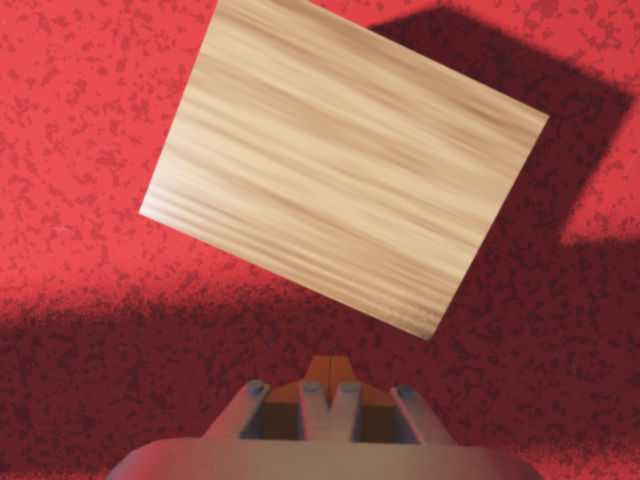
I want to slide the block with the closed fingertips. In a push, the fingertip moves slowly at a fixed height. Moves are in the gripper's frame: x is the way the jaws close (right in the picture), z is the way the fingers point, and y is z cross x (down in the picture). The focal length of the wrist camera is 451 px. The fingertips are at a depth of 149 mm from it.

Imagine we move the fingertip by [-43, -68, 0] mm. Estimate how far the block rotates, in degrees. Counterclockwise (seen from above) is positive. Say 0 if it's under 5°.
-21

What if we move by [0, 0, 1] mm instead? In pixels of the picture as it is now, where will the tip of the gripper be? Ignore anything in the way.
[330, 382]
